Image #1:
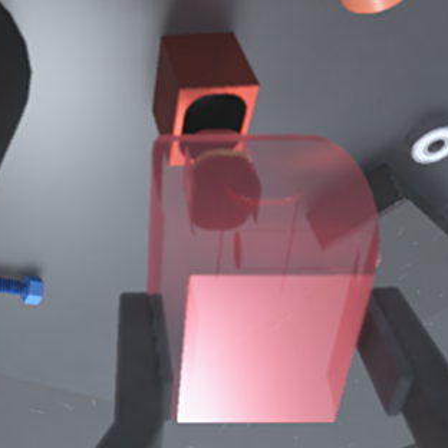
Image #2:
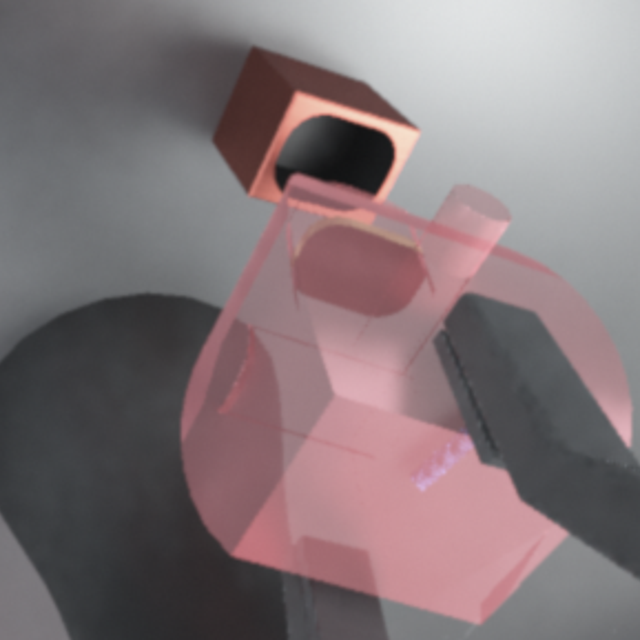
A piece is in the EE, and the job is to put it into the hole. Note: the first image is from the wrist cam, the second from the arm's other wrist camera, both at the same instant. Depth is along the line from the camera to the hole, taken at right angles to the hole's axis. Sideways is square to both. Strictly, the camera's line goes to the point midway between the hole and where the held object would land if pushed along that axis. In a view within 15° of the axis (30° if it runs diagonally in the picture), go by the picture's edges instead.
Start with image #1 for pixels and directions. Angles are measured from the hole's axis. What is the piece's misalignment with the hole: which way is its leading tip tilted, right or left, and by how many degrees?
Right, 2 degrees
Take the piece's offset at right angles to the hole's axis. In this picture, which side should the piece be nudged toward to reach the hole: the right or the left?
It should be nudged toward the right.
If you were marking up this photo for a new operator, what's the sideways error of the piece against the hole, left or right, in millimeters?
Left, 3.1 mm
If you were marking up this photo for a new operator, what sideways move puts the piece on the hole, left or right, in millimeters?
Right, 3.1 mm
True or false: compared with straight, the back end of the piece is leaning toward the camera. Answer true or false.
true
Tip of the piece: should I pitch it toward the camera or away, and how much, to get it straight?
Toward, 16°
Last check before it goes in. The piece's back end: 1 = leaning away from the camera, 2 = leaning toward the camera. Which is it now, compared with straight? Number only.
2
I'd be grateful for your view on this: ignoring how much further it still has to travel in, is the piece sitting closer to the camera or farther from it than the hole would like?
closer
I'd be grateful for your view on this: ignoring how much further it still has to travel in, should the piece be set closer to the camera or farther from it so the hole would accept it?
farther
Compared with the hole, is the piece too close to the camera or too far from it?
Too close
